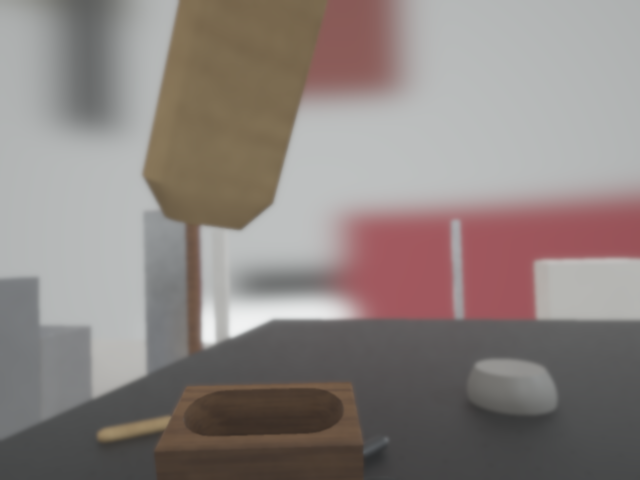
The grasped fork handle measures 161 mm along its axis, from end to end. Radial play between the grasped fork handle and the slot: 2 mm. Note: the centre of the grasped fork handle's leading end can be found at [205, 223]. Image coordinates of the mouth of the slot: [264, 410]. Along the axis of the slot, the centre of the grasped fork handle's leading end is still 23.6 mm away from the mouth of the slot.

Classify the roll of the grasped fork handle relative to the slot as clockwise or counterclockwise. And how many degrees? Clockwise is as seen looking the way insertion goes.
counterclockwise, 35.3°

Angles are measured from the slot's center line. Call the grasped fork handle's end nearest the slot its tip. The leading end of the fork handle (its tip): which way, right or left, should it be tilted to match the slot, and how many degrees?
Right, 16.7°

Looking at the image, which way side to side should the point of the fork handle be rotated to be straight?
Right

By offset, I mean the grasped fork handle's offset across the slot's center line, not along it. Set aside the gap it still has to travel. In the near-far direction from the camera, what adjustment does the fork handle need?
Move it nearer the camera.

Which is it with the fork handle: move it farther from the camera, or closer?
Move it closer to the camera, 2.9 mm.

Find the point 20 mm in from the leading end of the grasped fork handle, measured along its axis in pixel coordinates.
[247, 48]

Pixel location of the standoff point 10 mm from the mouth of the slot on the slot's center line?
[261, 336]

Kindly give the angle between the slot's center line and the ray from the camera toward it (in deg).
56.2°

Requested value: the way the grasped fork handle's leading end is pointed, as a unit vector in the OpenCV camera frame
[-0.27, 0.95, 0.17]

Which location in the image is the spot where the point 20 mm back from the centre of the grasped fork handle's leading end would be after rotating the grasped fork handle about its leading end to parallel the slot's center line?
[192, 38]

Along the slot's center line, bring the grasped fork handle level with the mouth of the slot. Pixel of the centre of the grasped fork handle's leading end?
[217, 403]
